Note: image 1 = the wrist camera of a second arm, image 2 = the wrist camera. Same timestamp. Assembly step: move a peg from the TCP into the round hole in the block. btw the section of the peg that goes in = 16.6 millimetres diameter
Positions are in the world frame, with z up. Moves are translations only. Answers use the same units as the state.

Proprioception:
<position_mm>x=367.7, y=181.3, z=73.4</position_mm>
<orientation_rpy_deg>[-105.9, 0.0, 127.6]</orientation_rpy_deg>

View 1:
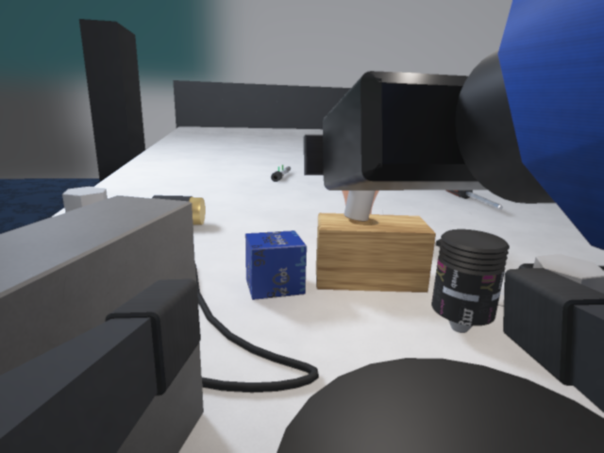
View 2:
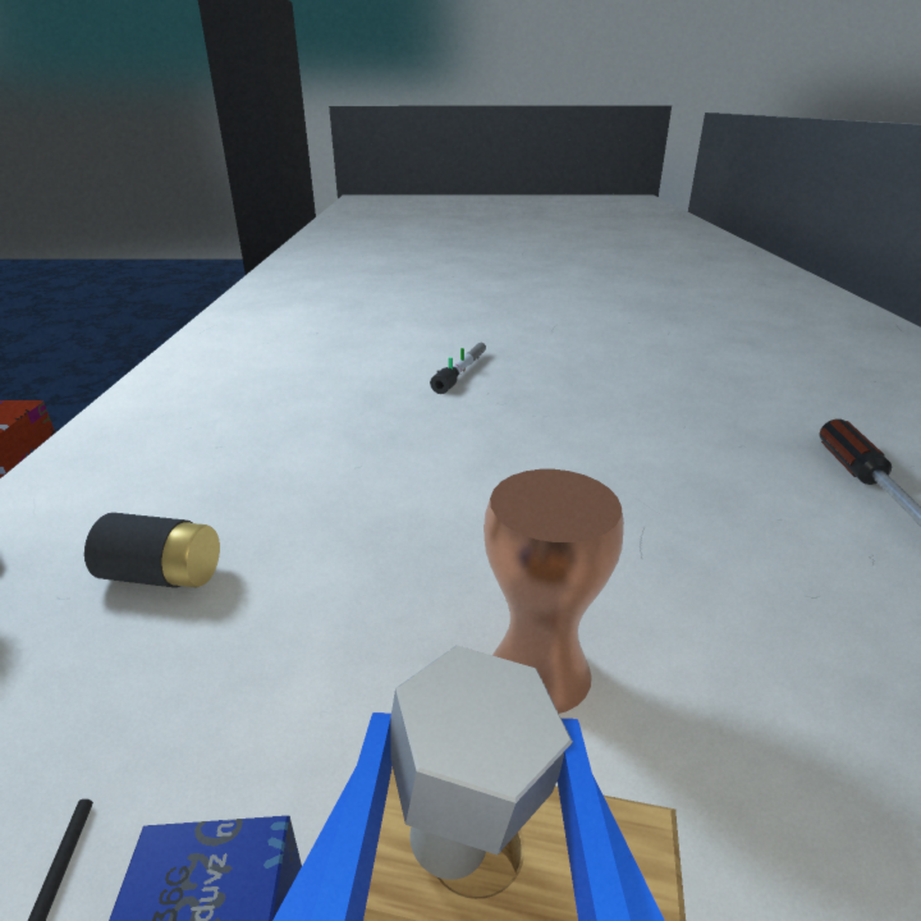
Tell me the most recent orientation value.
[-105.9, 0.0, 127.6]
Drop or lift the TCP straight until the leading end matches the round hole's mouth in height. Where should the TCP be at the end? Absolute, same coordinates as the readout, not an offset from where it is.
x=367.7, y=181.3, z=71.4
